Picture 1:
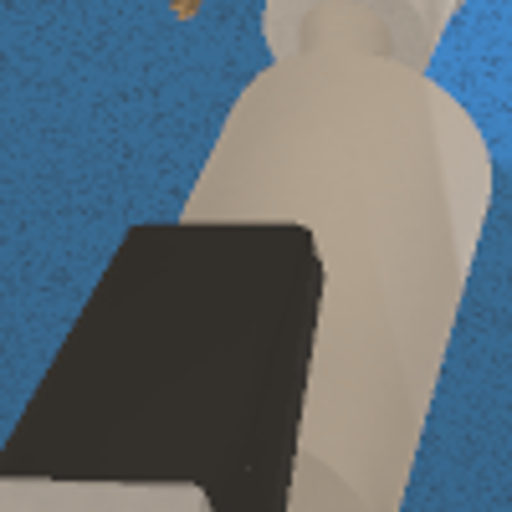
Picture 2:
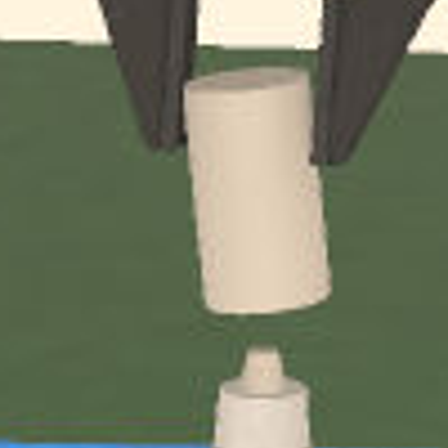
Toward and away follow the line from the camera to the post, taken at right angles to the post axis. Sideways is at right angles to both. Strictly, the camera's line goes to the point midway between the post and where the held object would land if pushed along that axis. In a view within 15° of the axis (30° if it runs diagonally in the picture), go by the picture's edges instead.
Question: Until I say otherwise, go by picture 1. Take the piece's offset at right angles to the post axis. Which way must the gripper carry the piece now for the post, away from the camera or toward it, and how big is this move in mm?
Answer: Away from the camera, 2 mm.
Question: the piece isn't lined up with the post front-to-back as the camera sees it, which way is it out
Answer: forward, toward the camera
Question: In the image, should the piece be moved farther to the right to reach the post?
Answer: No
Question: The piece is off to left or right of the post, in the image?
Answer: Right
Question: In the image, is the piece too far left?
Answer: No
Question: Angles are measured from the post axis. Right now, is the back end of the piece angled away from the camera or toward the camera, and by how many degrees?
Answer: Toward the camera, 6.4 degrees
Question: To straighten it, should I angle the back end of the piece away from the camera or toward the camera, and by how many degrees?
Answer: Away from the camera, 6.4 degrees
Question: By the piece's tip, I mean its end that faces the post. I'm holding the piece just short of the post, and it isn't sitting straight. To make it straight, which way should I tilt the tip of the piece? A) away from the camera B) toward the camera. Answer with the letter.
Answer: B
